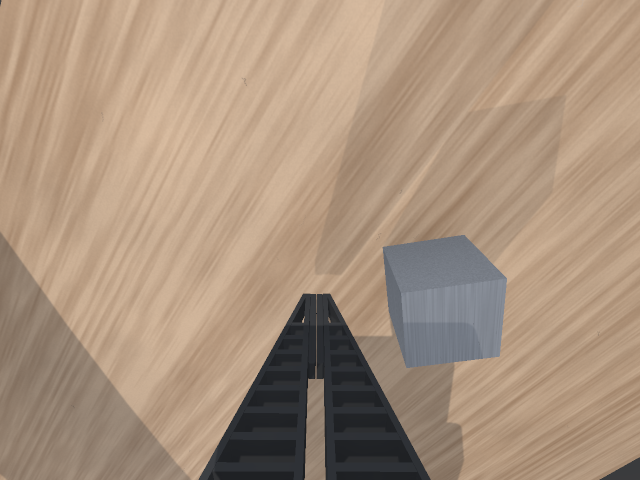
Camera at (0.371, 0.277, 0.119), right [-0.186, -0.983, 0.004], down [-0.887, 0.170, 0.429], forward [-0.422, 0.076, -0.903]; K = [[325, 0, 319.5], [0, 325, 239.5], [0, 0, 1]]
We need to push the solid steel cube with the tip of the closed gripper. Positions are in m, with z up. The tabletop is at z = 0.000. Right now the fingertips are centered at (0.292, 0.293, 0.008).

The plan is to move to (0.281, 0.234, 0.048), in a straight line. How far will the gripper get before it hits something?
About 0.027 m

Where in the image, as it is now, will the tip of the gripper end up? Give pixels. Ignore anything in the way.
(515, 377)
